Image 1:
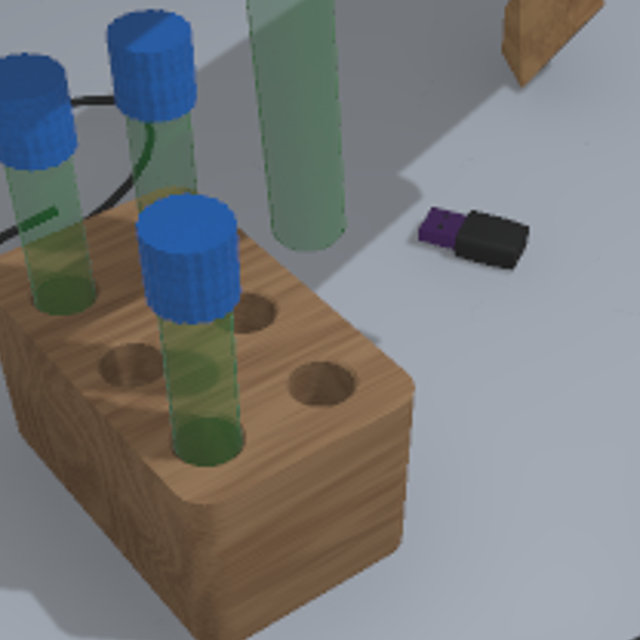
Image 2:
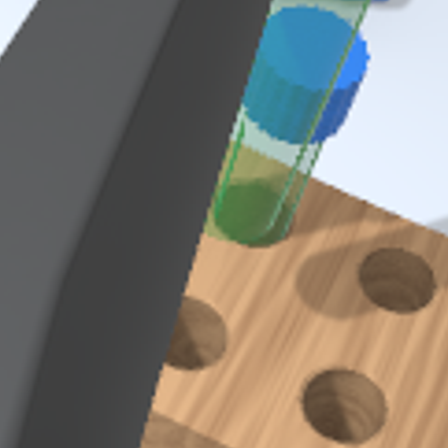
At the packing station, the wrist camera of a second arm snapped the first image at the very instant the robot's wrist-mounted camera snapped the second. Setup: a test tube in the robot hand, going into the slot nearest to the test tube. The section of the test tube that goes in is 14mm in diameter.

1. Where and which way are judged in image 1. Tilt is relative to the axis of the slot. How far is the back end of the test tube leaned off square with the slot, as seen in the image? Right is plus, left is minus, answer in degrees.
-4°
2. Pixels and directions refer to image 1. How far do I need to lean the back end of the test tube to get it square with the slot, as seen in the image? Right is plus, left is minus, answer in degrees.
4°
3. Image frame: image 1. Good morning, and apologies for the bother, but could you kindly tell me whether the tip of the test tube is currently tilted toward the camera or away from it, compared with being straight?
Away
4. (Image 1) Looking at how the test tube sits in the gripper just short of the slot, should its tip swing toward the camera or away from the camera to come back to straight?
Its tip should swing 2° toward the camera.
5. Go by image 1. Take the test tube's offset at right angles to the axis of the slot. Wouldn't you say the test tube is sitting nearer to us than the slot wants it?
Yes
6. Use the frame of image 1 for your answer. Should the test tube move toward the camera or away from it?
away
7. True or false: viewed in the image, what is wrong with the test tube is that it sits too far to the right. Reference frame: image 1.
False
